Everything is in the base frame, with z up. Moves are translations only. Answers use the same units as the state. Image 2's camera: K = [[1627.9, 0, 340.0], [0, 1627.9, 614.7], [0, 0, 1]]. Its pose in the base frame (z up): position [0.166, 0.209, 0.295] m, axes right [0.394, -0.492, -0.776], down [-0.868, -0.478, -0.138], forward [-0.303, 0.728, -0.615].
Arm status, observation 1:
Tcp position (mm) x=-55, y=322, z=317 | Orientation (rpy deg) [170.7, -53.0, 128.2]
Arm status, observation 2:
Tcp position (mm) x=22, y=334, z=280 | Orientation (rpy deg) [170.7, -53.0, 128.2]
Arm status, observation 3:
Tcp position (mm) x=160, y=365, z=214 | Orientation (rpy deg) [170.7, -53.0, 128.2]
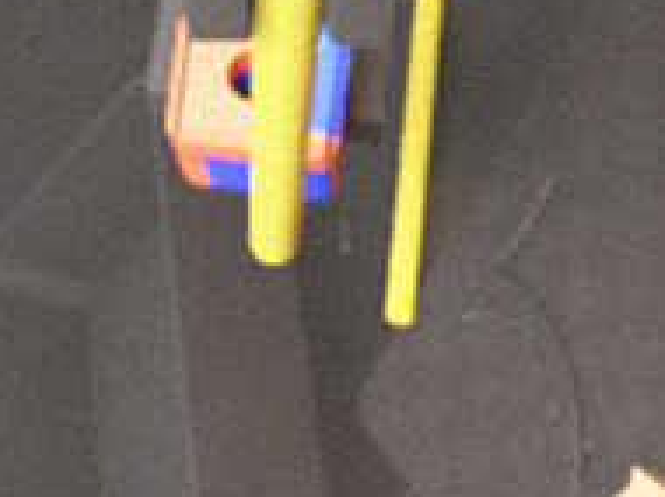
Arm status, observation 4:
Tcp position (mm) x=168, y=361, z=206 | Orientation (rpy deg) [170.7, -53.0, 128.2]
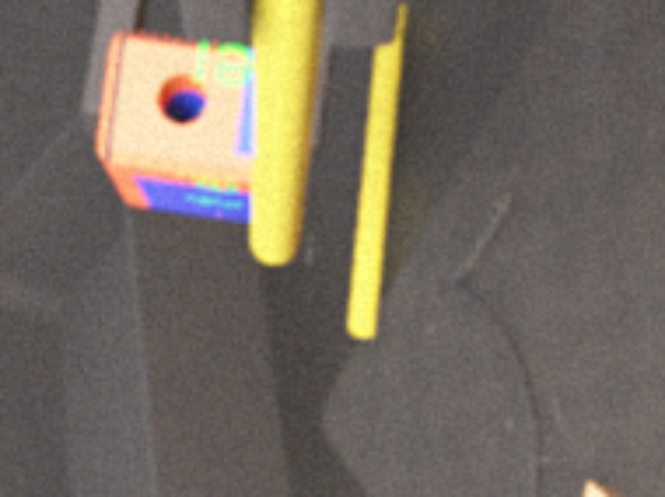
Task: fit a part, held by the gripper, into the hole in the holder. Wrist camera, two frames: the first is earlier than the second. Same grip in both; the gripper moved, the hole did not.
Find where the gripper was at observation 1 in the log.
x=-55, y=322, z=317
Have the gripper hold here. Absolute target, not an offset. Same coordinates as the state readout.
x=168, y=361, z=206
